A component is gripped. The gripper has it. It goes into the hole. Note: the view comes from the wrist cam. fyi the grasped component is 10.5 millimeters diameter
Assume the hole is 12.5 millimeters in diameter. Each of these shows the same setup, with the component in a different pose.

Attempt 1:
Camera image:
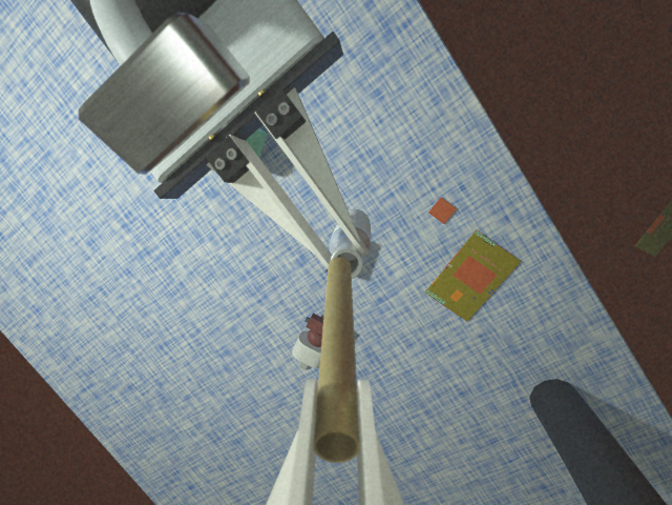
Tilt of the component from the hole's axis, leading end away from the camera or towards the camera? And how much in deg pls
Towards, 9 degrees
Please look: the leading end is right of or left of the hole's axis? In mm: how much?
Left, 2.9 mm
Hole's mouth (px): (346, 264)
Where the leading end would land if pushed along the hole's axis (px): (342, 257)
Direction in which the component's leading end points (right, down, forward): [0.02, -0.40, 0.92]
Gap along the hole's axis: 18.0 mm

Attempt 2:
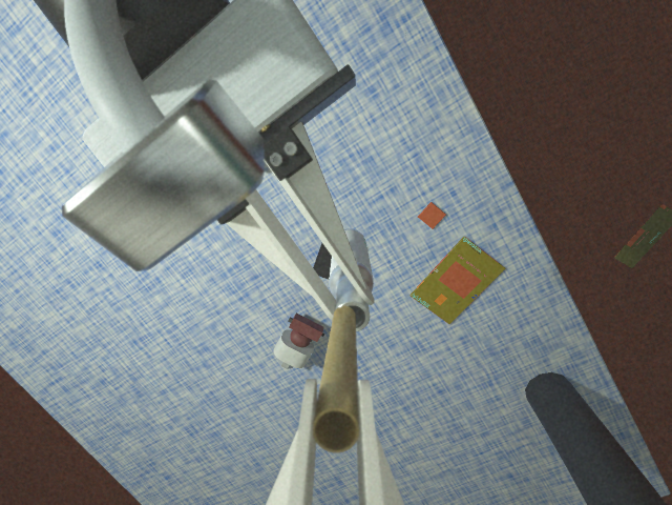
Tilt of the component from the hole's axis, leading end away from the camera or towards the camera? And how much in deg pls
Away, 12 degrees
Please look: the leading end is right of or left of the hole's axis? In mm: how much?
Left, 3.8 mm
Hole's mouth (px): (352, 317)
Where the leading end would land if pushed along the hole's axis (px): (344, 315)
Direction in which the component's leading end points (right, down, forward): [0.04, -0.10, 0.99]
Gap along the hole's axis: 1.3 mm

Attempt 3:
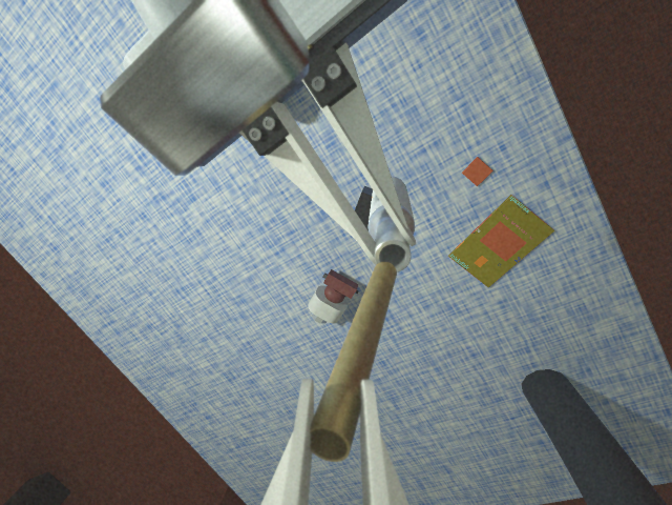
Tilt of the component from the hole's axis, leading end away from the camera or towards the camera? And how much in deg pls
Away, 1 degree
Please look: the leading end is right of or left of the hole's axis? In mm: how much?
Left, 3.5 mm
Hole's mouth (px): (392, 256)
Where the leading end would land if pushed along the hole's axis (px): (385, 267)
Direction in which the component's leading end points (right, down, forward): [0.26, -0.37, 0.89]
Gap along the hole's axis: 5.3 mm

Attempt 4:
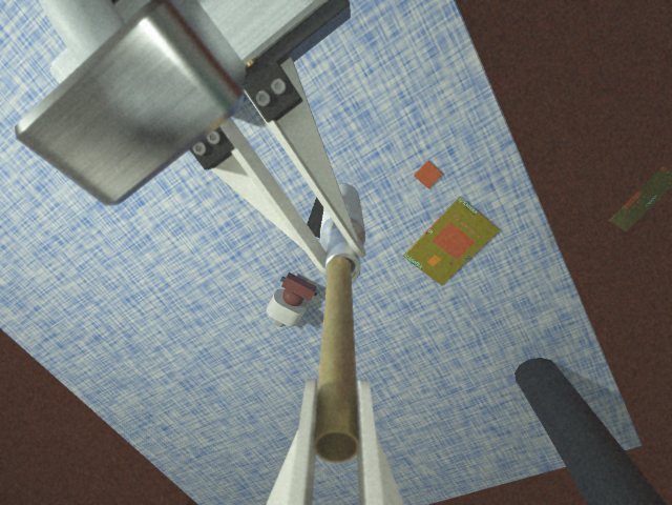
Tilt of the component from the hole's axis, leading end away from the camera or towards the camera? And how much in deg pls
0 degrees
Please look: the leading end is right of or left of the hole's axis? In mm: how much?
Left, 1.6 mm
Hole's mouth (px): (342, 269)
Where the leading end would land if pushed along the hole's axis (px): (339, 265)
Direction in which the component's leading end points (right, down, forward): [0.02, -0.40, 0.92]
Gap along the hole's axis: 2.3 mm

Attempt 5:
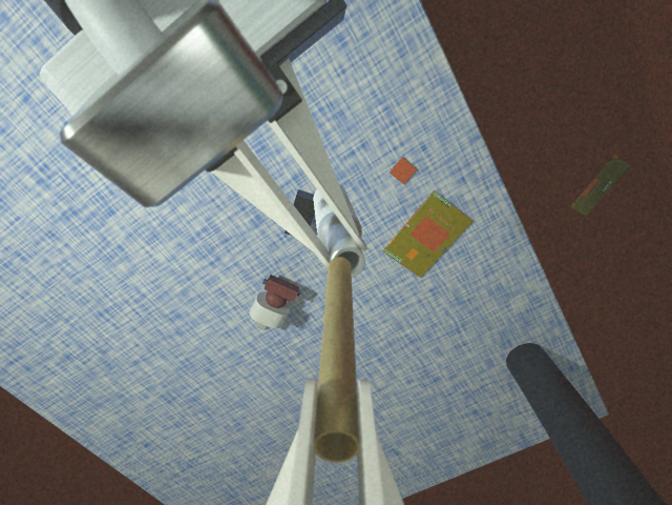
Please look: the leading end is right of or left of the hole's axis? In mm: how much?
Left, 4.4 mm
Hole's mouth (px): (348, 263)
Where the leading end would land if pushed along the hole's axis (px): (337, 260)
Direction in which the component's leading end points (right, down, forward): [0.02, -0.40, 0.92]
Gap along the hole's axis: 7.8 mm

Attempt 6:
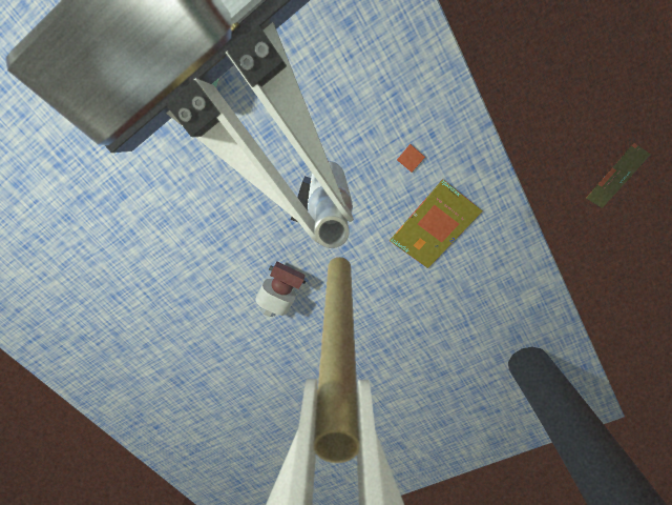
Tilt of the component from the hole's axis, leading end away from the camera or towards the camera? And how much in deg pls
0 degrees
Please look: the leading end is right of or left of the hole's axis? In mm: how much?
Right, 2.2 mm
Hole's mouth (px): (331, 232)
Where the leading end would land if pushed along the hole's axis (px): (338, 256)
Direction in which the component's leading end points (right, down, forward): [0.02, -0.40, 0.92]
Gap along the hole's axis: 12.6 mm

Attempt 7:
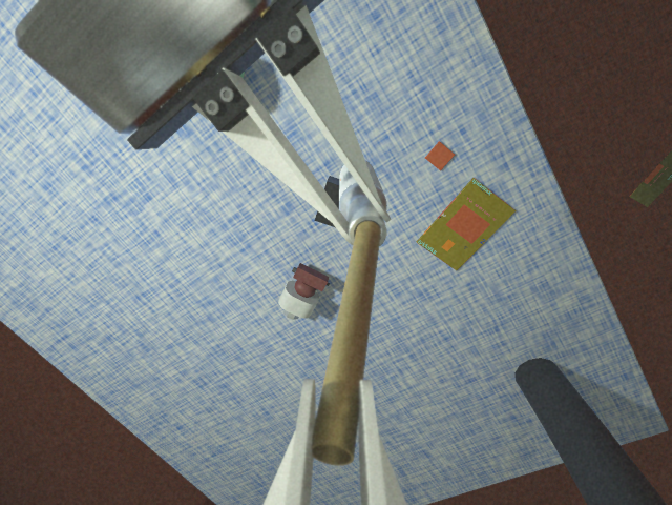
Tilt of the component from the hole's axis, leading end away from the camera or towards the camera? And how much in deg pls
Towards, 12 degrees
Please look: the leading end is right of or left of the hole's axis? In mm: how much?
Right, 0.5 mm
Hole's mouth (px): (367, 233)
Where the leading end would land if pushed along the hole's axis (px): (368, 229)
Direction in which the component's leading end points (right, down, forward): [0.16, -0.60, 0.78]
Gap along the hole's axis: 2.4 mm

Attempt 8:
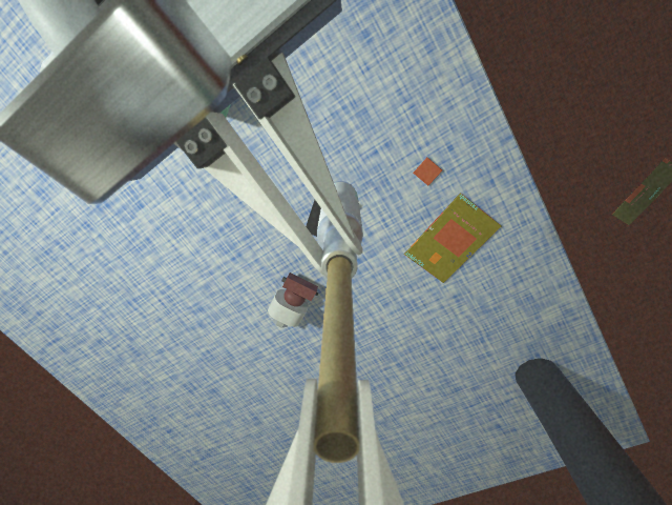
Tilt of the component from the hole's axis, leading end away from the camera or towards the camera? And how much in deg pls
0 degrees
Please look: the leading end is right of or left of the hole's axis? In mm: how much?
0.0 mm
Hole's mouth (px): (339, 266)
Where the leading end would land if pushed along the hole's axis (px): (339, 266)
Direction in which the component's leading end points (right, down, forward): [0.02, -0.40, 0.92]
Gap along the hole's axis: 0.5 mm
